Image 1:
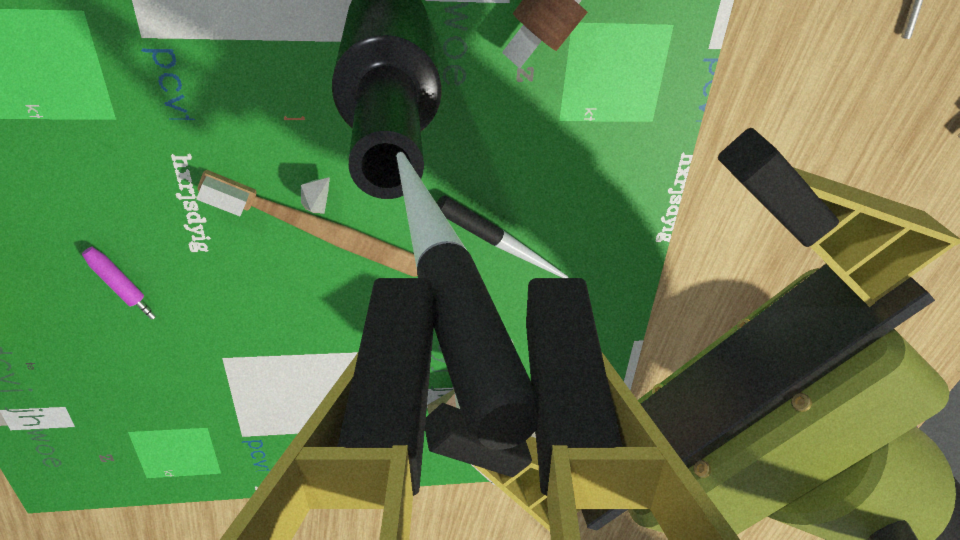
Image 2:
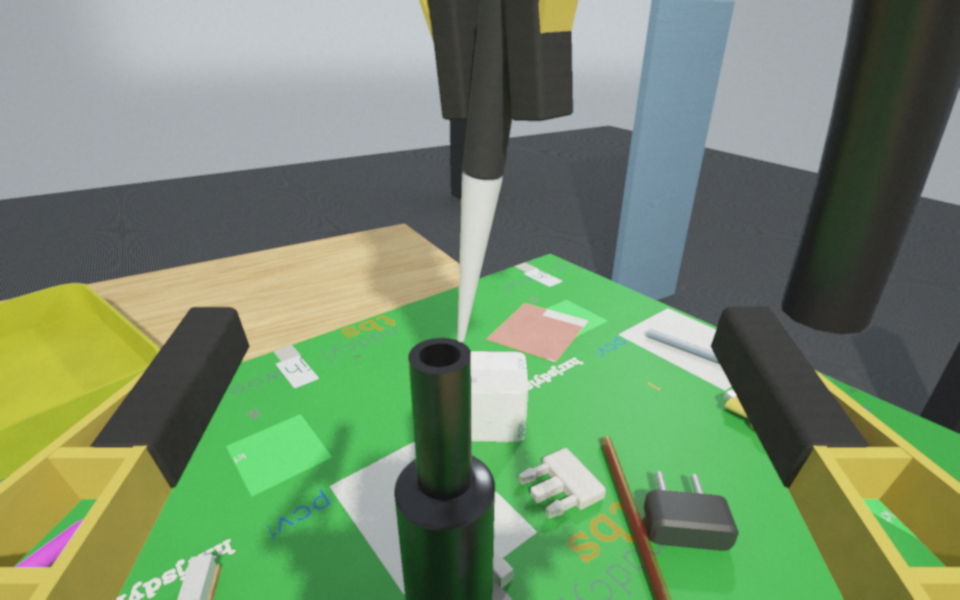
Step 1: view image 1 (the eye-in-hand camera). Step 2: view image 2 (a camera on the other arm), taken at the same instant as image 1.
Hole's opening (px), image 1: (386,166)
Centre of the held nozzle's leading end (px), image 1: (400,156)
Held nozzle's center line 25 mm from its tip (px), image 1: (418,200)
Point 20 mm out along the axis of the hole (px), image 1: (386,204)
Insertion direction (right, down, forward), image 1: [-0.12, -0.57, 0.81]
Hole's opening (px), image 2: (439,354)
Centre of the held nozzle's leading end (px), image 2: (460,339)
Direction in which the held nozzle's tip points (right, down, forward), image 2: [-0.12, 0.83, 0.55]
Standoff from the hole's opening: 5 mm
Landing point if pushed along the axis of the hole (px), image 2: (461,354)
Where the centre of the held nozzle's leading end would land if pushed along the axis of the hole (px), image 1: (400,147)
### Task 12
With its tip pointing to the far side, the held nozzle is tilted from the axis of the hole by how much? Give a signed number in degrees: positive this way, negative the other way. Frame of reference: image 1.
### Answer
3
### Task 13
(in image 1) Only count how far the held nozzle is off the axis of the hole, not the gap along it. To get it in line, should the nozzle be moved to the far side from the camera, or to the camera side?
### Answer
To the far side from the camera, 5 mm.
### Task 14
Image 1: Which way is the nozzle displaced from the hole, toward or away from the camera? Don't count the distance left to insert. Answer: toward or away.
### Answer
toward
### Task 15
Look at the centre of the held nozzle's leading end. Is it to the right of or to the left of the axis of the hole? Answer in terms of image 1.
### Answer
Right
